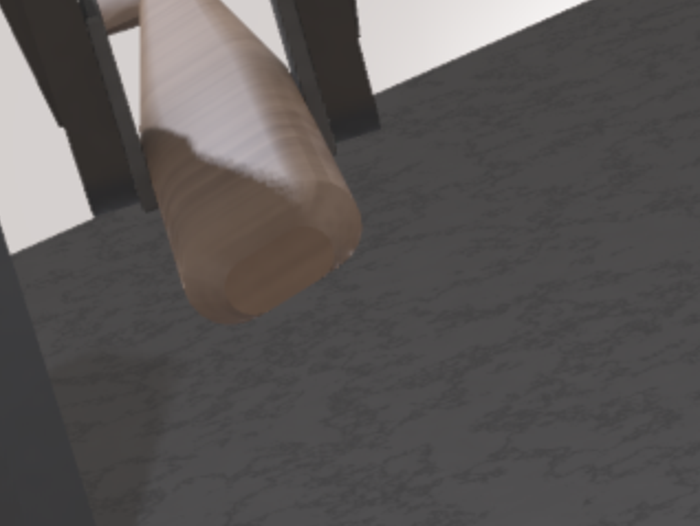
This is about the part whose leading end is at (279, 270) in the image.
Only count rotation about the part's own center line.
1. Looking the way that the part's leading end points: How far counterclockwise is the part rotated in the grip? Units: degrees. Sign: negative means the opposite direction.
-16
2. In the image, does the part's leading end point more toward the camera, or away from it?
toward
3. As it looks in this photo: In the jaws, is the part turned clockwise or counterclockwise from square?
counterclockwise
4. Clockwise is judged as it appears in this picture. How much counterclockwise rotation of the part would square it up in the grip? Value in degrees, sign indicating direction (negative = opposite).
-16
